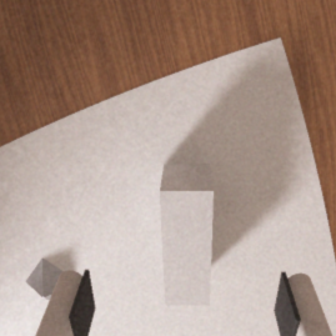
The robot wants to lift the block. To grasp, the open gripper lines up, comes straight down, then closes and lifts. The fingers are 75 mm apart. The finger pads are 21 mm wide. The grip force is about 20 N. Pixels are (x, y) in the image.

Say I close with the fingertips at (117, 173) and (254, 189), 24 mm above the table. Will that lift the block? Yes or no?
Yes
